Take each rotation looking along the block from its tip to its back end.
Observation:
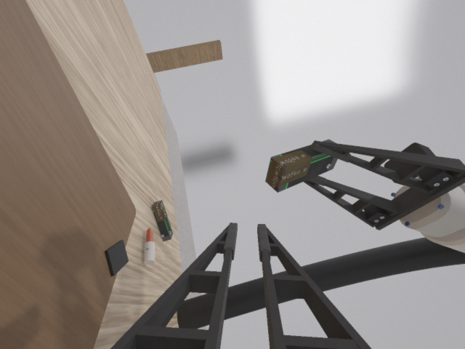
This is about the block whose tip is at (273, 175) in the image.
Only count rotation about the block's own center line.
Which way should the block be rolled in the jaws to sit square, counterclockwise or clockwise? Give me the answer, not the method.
clockwise
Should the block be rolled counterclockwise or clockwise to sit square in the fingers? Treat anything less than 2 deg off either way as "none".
clockwise
